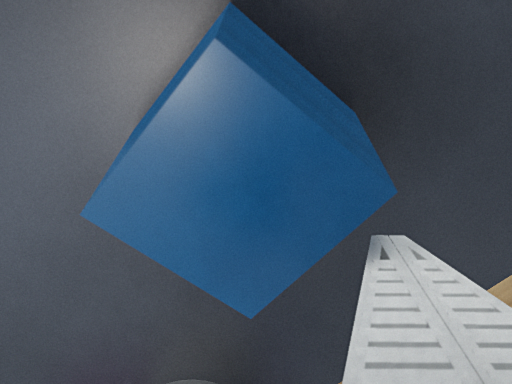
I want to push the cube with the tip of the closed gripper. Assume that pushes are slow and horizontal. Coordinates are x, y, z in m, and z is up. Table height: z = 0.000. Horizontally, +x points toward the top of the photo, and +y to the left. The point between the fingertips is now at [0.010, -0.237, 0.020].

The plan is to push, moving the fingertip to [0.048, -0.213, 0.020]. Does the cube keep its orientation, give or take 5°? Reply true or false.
false

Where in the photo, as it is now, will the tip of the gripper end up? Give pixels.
[292, 83]

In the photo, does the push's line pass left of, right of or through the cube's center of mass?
Right of it

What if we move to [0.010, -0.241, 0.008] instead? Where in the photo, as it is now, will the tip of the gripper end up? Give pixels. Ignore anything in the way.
[391, 217]

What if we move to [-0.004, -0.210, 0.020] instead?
[271, 292]
